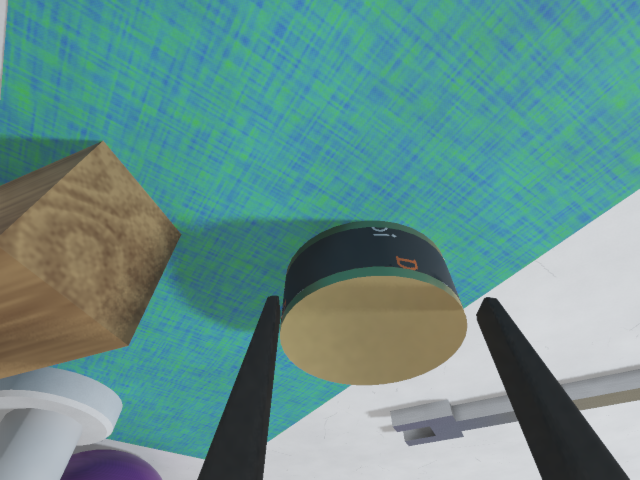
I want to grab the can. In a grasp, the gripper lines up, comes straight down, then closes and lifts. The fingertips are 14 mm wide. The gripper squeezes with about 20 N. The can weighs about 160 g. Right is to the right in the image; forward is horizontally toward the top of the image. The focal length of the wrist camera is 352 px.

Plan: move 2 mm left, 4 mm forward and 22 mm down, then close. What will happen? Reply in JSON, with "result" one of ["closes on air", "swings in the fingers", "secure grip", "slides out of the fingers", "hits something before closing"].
{"result": "slides out of the fingers"}

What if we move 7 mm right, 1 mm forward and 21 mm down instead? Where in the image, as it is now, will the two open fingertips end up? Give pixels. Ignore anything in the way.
(298, 265) and (478, 267)
